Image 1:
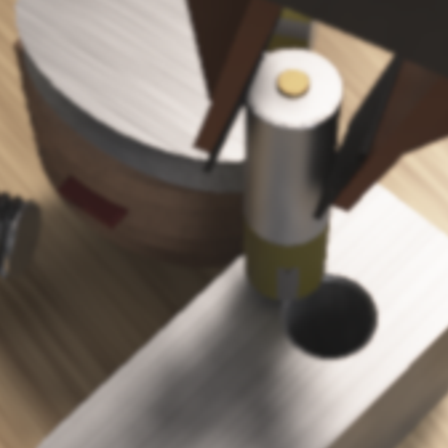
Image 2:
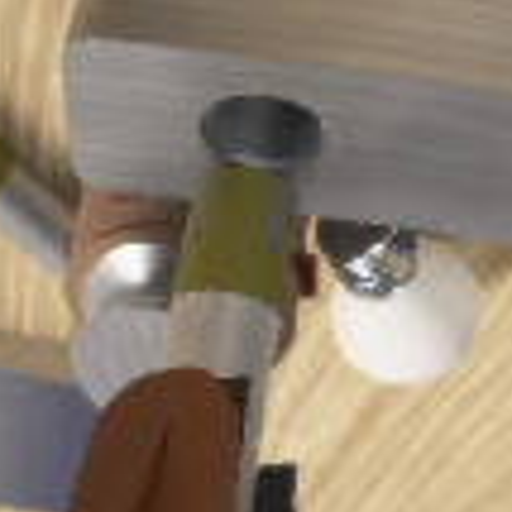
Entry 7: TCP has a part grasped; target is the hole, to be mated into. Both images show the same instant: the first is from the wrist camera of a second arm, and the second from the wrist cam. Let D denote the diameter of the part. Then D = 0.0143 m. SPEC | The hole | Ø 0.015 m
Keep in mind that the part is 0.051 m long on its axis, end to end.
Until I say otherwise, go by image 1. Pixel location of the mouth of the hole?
[329, 316]
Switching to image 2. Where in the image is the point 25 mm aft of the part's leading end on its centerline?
[216, 361]
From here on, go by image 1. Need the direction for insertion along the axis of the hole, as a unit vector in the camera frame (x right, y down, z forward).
[0.04, 0.44, 0.90]
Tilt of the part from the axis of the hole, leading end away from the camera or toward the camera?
Toward
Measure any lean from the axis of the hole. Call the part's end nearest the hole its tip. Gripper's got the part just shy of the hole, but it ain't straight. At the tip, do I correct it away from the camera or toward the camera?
Away
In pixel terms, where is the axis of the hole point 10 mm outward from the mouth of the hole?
[332, 289]
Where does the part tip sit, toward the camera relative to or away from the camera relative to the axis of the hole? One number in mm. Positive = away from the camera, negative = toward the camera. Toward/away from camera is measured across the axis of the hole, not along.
8.2
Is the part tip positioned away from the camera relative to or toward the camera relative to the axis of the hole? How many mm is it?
Away, 8.2 mm
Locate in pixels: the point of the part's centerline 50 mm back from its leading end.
[293, 86]
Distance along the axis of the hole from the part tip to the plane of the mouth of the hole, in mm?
2.1 mm
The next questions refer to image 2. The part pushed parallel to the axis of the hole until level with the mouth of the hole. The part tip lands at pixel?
[249, 179]
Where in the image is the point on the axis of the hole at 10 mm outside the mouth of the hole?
[253, 199]
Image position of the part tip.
[247, 192]
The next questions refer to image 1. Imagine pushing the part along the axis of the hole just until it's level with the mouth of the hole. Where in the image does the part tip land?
[284, 271]
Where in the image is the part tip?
[285, 266]
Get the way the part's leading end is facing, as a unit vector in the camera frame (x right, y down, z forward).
[0.03, 0.47, 0.88]
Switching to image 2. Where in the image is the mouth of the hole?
[263, 133]
